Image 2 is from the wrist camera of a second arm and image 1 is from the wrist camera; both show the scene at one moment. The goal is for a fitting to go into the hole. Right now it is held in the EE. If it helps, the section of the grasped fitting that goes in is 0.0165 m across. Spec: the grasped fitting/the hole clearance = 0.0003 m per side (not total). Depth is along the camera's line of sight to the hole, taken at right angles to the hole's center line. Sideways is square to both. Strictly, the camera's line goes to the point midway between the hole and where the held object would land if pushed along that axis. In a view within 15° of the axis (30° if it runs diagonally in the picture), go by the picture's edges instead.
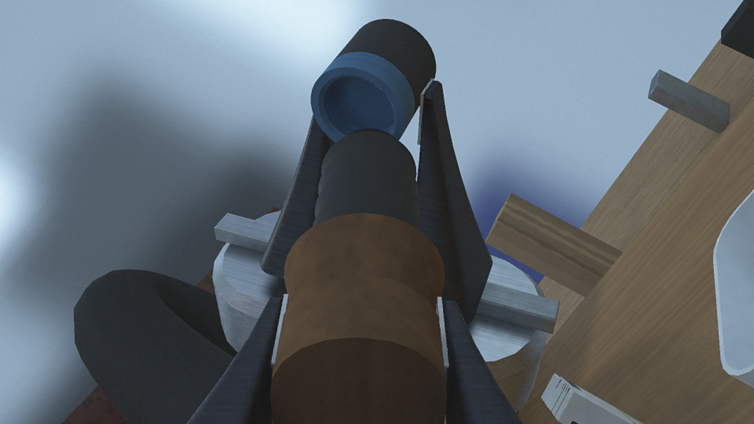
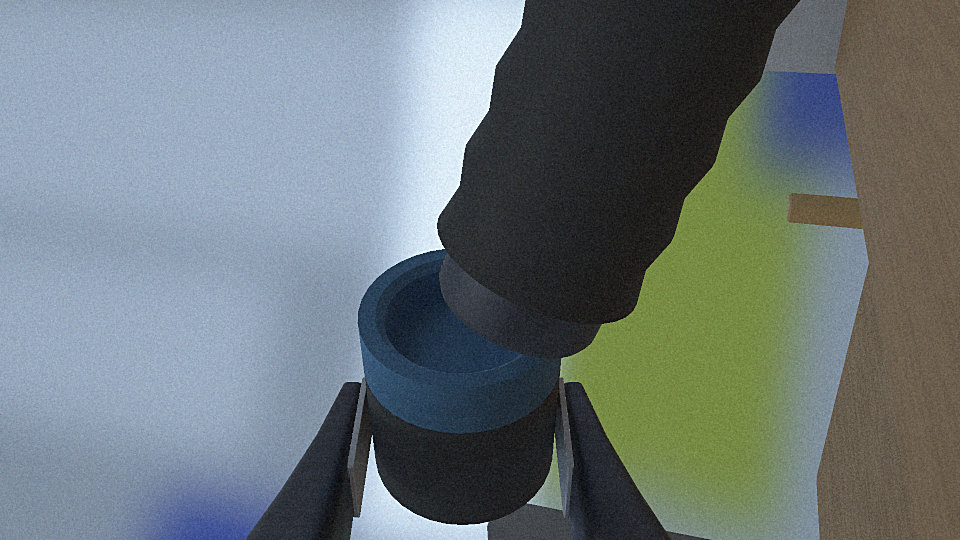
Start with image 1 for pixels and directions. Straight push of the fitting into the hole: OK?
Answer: No. Swing the fitting's back end 14° left and 17° away from the camera, pivoting on its tip. Shift the fitting 8.1 mm left and 3.4 mm towards the camera. Then push it straight in.
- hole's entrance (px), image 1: (356,112)
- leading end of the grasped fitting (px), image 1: (369,159)
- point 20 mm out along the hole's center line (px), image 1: (319,165)
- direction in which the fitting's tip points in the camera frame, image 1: [0.01, -0.57, 0.82]
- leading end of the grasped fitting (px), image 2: (515,305)
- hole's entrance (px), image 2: (461,310)
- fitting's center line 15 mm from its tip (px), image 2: (576,174)
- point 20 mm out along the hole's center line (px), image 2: (458,154)
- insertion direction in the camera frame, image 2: [0.00, 0.77, 0.63]
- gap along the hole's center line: 6.9 mm
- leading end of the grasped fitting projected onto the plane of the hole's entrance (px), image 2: (514,355)
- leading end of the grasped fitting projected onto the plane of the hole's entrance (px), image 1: (380,142)

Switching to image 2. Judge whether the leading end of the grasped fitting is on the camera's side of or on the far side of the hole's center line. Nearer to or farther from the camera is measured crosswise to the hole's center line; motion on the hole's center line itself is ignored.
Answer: camera's side
